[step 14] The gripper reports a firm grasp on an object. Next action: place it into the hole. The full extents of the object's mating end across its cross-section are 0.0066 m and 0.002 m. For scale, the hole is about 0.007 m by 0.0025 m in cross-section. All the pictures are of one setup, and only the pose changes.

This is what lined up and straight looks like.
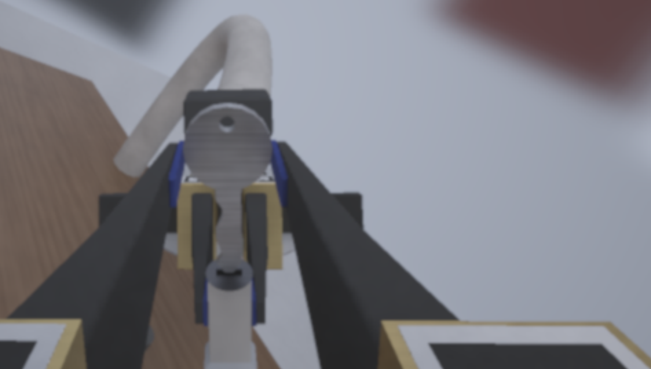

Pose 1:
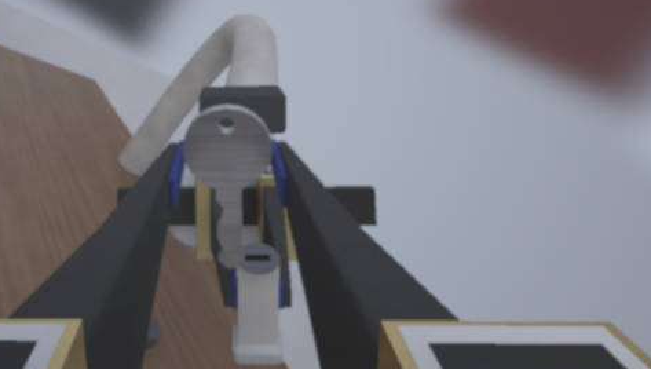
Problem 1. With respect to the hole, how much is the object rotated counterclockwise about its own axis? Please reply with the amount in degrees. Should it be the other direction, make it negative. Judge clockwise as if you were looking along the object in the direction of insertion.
-1.3

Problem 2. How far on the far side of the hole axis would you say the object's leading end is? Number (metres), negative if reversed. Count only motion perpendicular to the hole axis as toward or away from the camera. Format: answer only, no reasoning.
-0.0036

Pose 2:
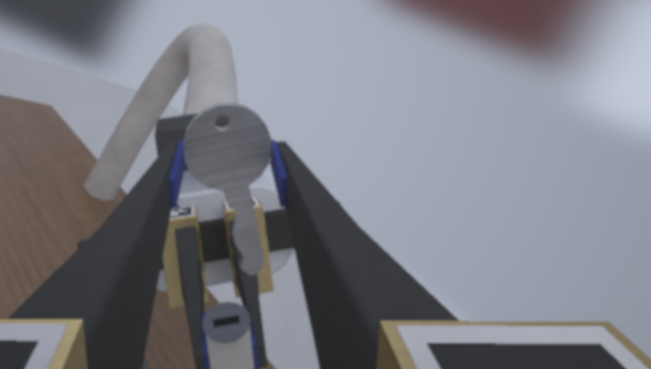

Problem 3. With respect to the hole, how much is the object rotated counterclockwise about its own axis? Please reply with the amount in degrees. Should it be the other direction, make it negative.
-0.7

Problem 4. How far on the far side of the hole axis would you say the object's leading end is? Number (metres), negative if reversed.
0.0017

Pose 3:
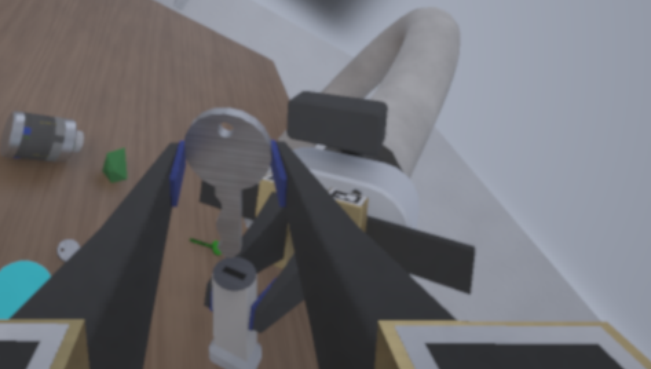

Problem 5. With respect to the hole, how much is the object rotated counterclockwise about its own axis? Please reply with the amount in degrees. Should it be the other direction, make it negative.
16.3

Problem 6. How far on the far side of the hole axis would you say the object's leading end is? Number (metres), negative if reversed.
-0.0006

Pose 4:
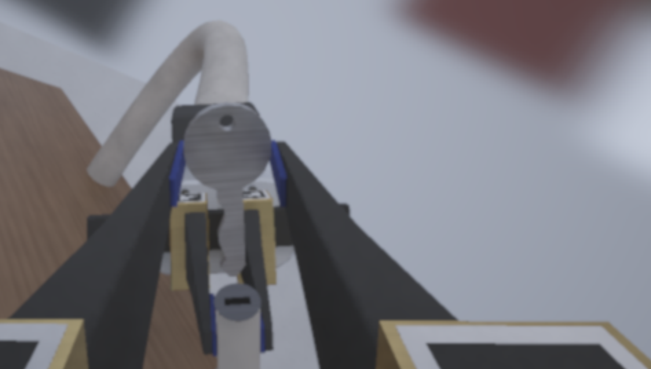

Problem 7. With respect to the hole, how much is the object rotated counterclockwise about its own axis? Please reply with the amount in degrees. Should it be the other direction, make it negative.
3.2

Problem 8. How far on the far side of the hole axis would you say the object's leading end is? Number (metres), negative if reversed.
-0.0002

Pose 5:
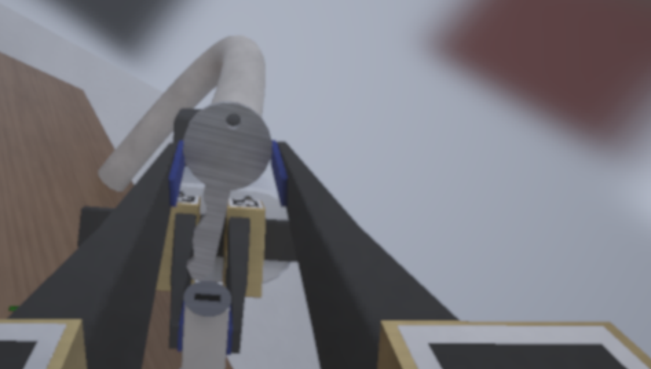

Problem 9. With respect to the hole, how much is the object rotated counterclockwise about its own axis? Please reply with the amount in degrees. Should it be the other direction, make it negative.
0.0

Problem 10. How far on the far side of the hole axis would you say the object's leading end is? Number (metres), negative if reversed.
-0.0027

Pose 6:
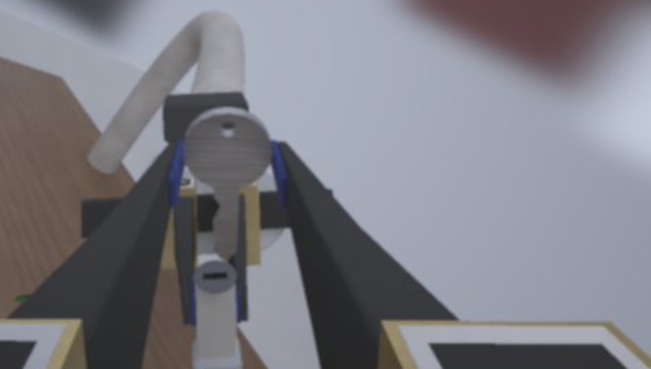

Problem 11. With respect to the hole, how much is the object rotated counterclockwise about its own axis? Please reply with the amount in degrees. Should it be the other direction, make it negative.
-4.3

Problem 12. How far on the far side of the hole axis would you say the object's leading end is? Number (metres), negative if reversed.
-0.0015

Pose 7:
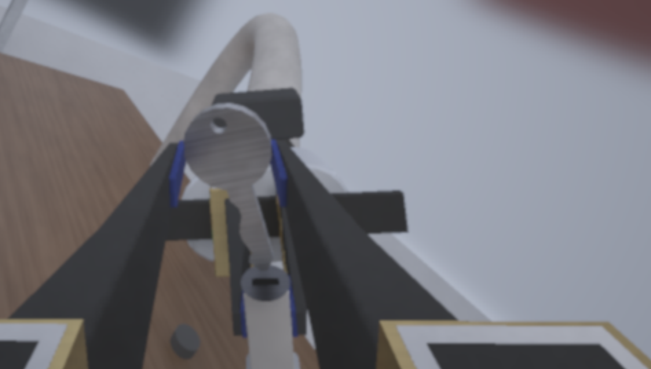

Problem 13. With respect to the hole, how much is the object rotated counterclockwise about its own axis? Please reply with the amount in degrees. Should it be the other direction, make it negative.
-5.1

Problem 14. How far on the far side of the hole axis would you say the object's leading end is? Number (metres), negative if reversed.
0.0031
